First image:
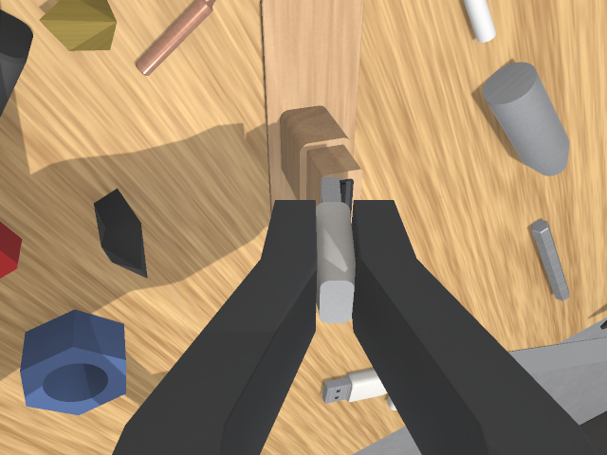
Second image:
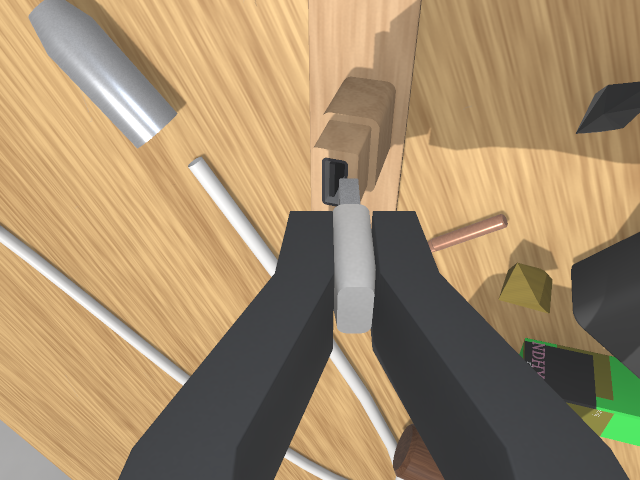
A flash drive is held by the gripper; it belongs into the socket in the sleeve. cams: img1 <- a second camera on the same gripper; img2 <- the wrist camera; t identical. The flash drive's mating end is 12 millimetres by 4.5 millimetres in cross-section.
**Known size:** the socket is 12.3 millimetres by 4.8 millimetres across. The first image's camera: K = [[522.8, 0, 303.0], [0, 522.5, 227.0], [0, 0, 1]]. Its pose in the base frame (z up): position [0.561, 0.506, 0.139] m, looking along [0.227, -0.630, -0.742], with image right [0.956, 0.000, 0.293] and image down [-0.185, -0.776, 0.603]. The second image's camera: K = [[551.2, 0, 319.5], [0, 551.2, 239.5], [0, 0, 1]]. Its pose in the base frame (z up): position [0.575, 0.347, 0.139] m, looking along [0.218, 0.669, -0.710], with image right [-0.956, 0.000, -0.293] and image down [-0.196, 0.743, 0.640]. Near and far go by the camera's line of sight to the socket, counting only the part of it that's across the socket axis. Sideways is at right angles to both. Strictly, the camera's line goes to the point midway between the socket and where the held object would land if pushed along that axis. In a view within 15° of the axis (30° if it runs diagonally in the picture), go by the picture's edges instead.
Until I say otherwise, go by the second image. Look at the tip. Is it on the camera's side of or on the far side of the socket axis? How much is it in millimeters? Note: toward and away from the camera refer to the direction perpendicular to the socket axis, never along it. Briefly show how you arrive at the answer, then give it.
The second image: tip at [347, 198], socket at [334, 183]
The first image: tip at [329, 196], socket at [341, 201]
Let g be the gap along the axis, d the offset away from the second image's camera, and s the offset to the right in the second image
s ≈ 4.4 mm
In the second image it looks 1.9 mm out along the axis: 0.63 g + 0.78 d - 0.02 s = 1.9
In the first image it looks -2.8 mm out along the axis: 0.66 g - 0.52 d - 0.53 s = -2.8
Solving: g = 0.8 mm, d = 1.9 mm
=> Far side, 1.9 mm
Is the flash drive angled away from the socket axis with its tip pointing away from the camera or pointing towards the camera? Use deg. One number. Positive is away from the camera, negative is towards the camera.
7
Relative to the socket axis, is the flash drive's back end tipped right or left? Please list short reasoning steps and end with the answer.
Tip at [347, 198]
30 mm back along its center line: [353, 288]
If it were straight, that would be at [309, 286]
The difference has a component of 40.4 px right
At about 4.99 px/mm, that's 40.4 / 4.99 = 8.1 mm
Its back end leans asin(8.1 / 30) = 16° that way, so its tip points left
=> Right
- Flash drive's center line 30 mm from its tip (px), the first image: [334, 281]
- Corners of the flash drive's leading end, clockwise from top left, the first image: [321, 176], [339, 176], [337, 214], [320, 214]
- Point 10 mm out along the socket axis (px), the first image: [354, 224]
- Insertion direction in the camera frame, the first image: [-0.29, -0.60, 0.74]
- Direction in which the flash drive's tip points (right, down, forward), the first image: [0.00, -0.65, 0.76]
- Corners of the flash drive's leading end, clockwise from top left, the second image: [339, 178], [358, 178], [356, 218], [337, 218]
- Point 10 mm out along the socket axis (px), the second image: [322, 208]
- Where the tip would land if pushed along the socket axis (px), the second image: [348, 196]
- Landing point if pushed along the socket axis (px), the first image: [328, 194]
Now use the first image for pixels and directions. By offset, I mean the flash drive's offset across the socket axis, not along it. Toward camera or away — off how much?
4.5 mm toward the camera.
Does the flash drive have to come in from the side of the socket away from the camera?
No
